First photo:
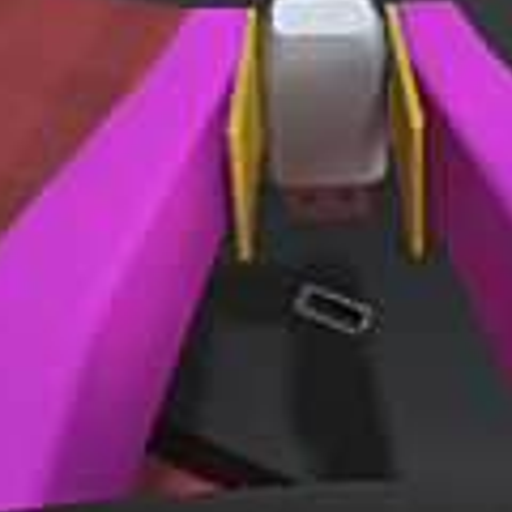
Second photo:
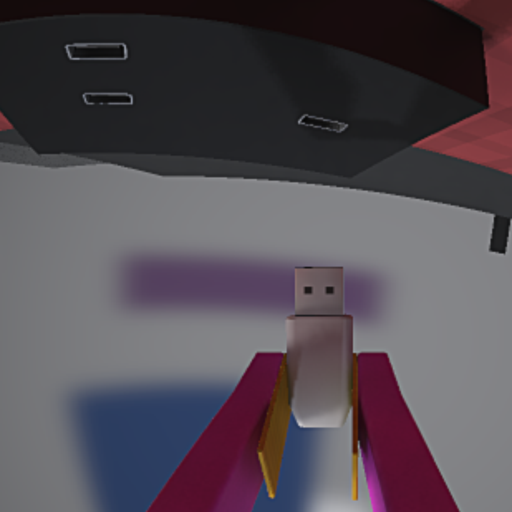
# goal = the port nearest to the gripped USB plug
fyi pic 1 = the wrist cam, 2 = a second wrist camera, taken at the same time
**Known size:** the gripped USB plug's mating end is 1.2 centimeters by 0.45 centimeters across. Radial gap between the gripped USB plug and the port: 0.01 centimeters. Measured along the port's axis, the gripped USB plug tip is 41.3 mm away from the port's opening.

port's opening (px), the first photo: [333, 309]
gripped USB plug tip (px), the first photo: [328, 207]
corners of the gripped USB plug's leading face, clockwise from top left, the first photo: [288, 196], [367, 193], [369, 217], [288, 220]
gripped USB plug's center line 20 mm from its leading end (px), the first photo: [325, 121]
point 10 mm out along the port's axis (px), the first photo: [334, 284]
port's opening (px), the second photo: [323, 123]
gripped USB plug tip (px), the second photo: [319, 267]
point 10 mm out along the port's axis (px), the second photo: [320, 155]
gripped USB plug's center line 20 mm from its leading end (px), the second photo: [320, 347]
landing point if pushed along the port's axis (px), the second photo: [329, 117]
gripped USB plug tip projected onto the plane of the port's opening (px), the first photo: [323, 329]
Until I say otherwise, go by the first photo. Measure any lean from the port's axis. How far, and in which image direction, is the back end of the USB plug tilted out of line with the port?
2.7° to the left
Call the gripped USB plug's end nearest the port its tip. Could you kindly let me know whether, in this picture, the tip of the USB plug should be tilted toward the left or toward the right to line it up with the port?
The tip should be tilted toward the left.
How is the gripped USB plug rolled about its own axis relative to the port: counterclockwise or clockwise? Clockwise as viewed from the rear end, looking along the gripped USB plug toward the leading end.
counterclockwise
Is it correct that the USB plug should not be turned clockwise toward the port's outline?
No
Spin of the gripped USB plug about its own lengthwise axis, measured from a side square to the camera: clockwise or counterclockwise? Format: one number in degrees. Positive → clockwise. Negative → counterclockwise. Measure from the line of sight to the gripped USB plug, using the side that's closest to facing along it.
0.0
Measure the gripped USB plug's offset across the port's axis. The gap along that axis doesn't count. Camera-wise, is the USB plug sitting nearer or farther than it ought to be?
nearer
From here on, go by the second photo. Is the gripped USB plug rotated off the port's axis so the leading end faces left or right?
left
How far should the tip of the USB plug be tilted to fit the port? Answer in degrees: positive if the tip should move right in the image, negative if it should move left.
+2.7°
